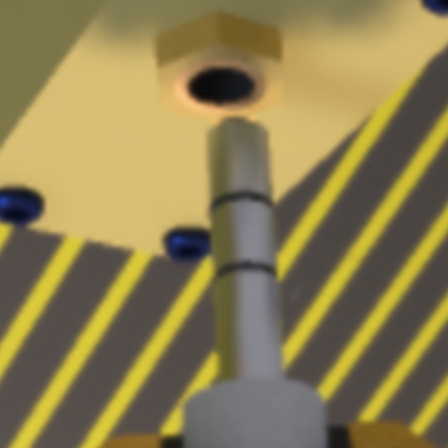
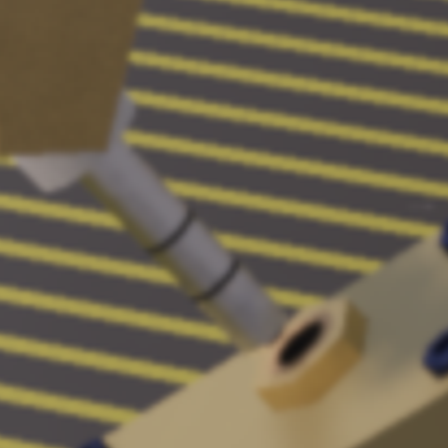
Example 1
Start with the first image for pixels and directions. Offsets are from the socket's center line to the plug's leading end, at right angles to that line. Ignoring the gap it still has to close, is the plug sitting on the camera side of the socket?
No
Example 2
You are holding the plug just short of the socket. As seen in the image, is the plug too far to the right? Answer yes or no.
Yes
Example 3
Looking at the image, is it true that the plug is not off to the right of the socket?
No
